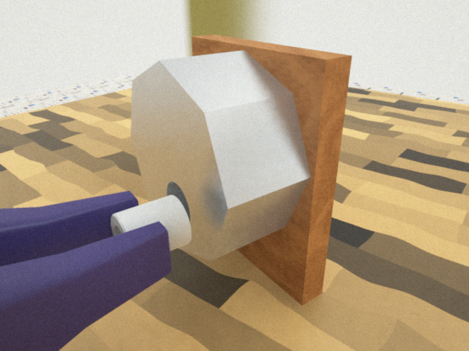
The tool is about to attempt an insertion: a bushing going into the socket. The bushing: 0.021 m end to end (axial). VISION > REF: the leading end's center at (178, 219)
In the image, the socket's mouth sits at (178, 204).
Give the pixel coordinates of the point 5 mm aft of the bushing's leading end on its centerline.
(165, 224)
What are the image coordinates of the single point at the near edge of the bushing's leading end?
(188, 216)
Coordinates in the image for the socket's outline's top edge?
(170, 182)
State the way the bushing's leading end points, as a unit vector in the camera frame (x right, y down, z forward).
[0.81, -0.27, 0.52]
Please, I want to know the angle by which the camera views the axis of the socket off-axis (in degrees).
68
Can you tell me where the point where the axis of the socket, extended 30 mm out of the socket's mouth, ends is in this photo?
(102, 231)
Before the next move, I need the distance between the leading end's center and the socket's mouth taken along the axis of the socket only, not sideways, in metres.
0.0079
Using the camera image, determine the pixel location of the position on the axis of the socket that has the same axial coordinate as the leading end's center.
(159, 211)
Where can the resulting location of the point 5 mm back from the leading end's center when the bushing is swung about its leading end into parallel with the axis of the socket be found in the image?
(165, 224)
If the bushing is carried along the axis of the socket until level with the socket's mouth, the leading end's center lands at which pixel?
(198, 212)
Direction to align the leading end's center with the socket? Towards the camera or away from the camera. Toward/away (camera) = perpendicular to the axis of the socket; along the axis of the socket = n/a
away
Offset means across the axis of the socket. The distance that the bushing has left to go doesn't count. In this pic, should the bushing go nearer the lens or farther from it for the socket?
Farther
